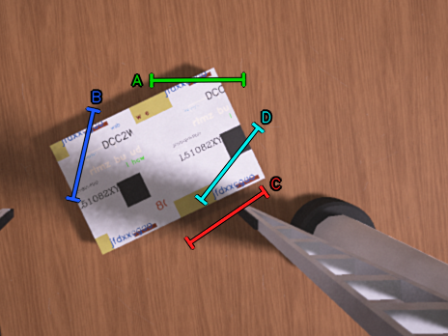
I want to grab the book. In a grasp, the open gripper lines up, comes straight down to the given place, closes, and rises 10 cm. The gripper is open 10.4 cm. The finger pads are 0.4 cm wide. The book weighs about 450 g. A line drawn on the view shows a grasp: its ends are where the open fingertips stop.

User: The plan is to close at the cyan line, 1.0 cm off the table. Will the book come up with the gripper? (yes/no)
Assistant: no
